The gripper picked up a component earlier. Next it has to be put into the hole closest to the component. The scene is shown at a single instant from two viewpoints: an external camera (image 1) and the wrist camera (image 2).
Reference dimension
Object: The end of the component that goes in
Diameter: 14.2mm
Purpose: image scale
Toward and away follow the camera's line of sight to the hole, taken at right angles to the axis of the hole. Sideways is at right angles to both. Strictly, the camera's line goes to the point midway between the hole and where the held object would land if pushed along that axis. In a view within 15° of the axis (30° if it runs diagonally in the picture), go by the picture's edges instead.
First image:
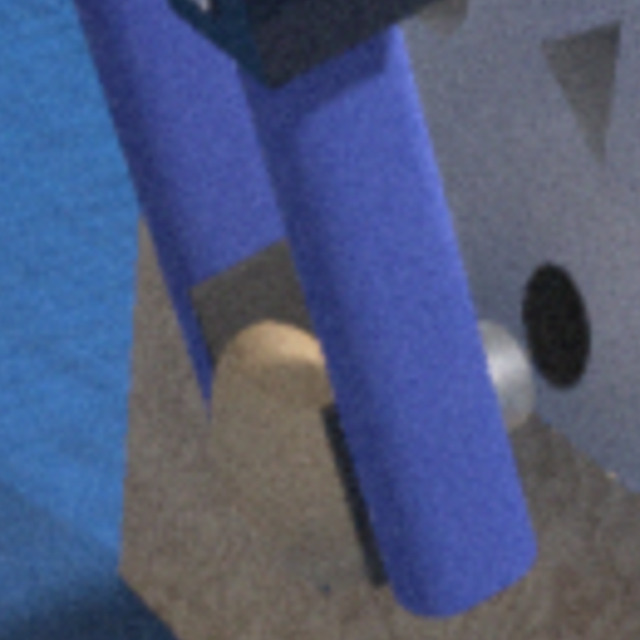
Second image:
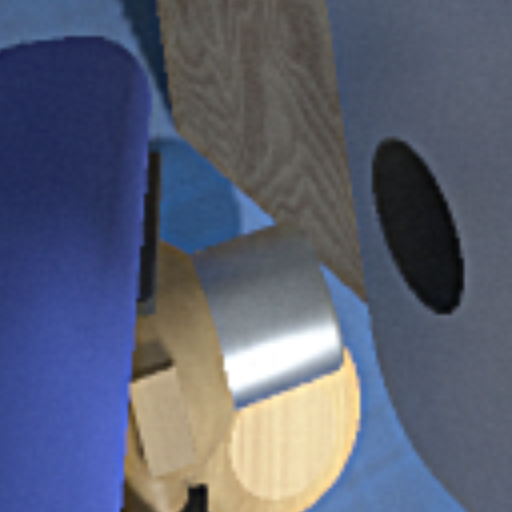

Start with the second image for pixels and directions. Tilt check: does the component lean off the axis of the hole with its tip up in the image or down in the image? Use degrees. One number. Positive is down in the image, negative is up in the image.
-1
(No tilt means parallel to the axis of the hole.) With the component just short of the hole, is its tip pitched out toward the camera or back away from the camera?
Out toward the camera
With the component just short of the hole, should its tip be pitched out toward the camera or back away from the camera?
Back away from the camera
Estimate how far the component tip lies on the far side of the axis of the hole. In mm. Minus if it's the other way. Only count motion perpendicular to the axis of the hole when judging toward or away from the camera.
4.5
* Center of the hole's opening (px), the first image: (556, 326)
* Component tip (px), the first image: (502, 372)
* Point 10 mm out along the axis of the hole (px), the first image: (490, 338)
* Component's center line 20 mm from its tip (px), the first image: (376, 425)
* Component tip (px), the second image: (316, 291)
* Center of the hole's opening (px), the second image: (415, 224)
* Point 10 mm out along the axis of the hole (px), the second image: (327, 253)
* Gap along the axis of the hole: 10.6 mm
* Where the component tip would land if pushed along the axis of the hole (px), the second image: (408, 259)
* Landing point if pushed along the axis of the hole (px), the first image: (572, 359)
